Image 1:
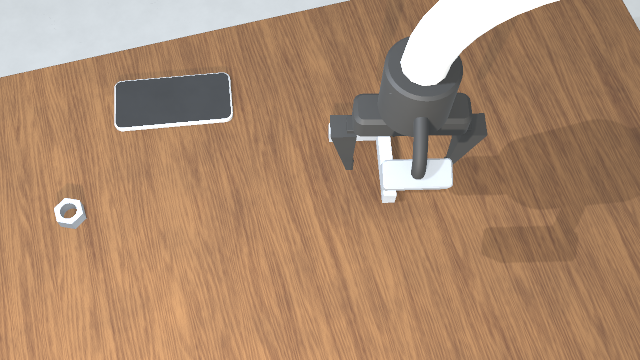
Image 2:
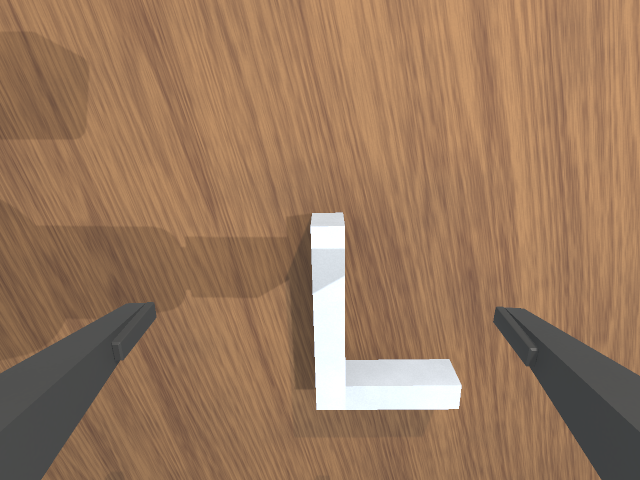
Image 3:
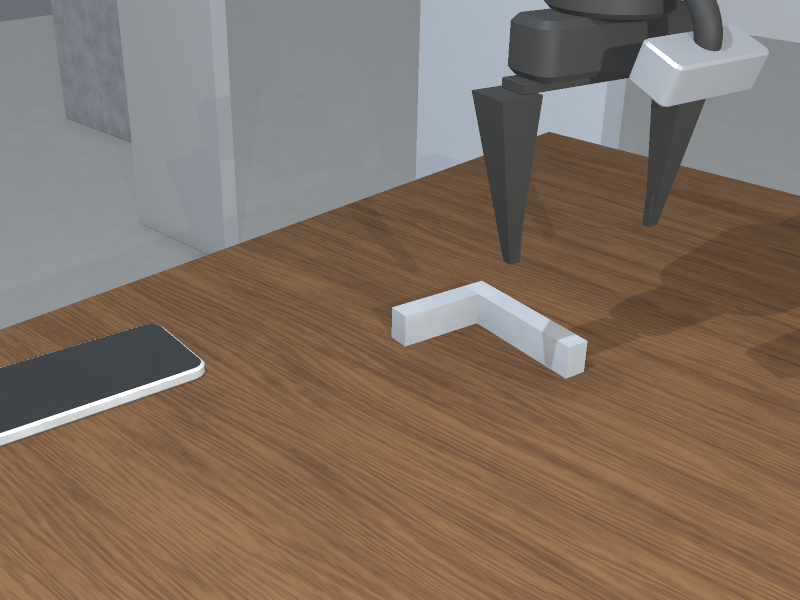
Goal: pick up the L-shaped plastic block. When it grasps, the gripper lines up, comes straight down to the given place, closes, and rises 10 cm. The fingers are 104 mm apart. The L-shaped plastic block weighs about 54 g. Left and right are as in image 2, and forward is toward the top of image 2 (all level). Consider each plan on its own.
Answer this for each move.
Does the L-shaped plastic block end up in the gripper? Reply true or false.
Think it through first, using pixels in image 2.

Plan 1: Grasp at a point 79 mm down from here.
Open fingertips: (220, 229) and (430, 232)
Their height above the table: 10 mm
Way in: clear.
The fingers overlap it by 12 mm from their tips.
Width at the pads: 15 mm
Once gripped, the pads press on it head-on.
Weight: about 54 g
Center of mass: (356, 341), 65 mm horizontally from the middle of where it's gripped
The pads can hold that.
Answer: true

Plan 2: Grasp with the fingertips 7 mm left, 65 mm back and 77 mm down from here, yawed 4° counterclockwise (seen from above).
Open fingertips: (217, 350) and (407, 340)
Their height above the table: 12 mm
Way in: clear.
The fingers overlap it by 11 mm from their tips.
Width at the pads: 15 mm
Once gripped, the pads press on it head-on.
Weight: about 54 g
Center of mass: (356, 341), 15 mm horizontally from the middle of where it's gripped
The pads can hold that.
Answer: true

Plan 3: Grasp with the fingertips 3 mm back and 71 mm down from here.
Open fingertips: (216, 241) and (434, 244)
Their height above the table: 19 mm
Way in: clear.
The fingers overlap it by 4 mm from their tips.
Width at the pads: 15 mm
Once gripped, the pads press on it head-on.
Weight: about 54 g
Center of mass: (356, 341), 62 mm horizontally from the middle of where it's gripped
The pads can hold that.
Answer: true
